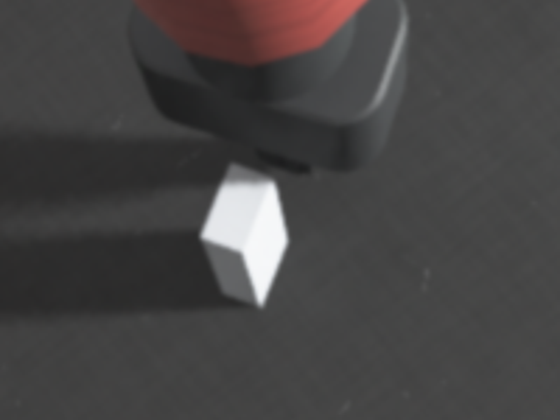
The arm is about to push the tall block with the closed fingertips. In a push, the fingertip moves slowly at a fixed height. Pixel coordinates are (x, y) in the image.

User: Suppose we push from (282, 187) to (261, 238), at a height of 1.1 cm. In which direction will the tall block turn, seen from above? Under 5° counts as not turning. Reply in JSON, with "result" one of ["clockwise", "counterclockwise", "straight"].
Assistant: {"result": "straight"}
